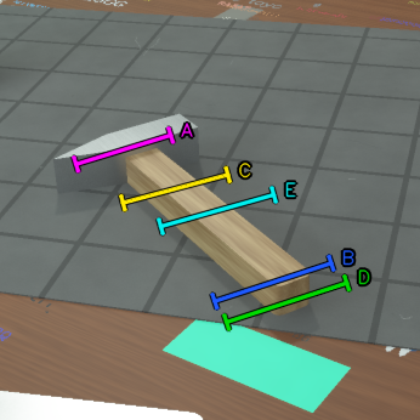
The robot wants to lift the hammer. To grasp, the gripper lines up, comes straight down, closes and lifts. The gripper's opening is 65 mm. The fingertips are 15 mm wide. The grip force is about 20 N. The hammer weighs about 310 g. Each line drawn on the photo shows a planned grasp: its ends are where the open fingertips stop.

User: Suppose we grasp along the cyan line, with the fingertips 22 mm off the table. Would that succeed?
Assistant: No
